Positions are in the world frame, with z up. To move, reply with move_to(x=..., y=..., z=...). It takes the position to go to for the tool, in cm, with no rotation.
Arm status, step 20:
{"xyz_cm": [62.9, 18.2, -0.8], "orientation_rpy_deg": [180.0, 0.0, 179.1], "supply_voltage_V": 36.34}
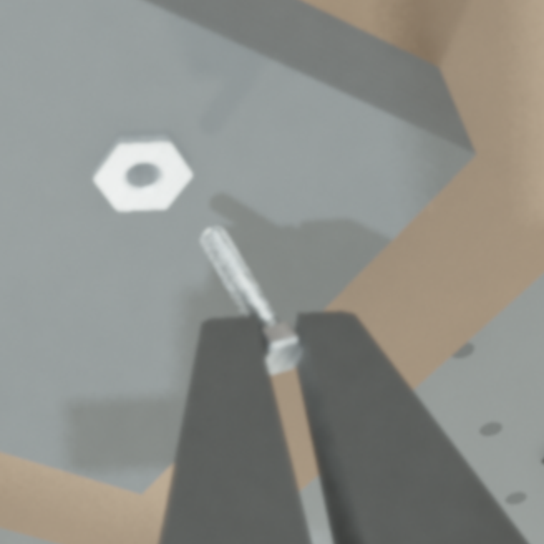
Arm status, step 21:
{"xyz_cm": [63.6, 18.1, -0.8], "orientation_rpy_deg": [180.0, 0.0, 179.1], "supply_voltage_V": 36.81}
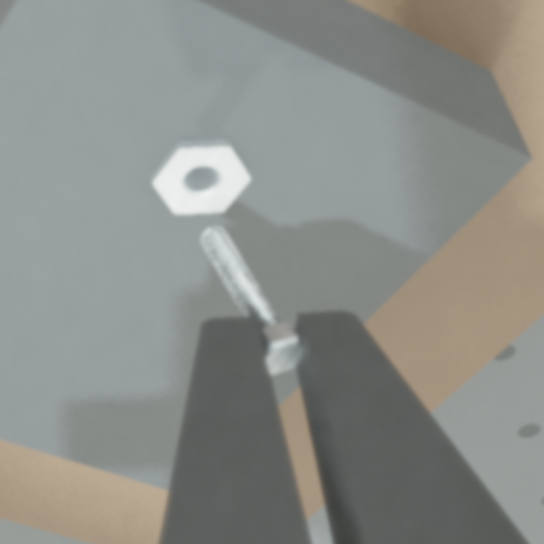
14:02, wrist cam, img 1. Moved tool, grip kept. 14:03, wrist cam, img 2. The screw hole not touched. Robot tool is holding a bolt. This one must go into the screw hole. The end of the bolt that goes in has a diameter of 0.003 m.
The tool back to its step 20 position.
move_to(x=62.9, y=18.2, z=-0.8)
